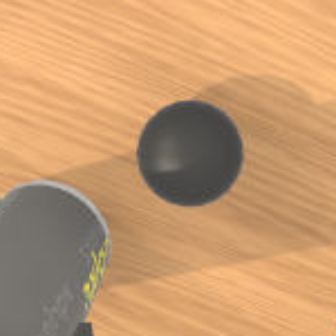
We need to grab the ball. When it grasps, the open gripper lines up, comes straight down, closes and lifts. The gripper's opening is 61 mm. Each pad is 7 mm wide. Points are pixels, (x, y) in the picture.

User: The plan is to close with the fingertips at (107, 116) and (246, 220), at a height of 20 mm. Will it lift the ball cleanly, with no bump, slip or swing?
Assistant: Yes.
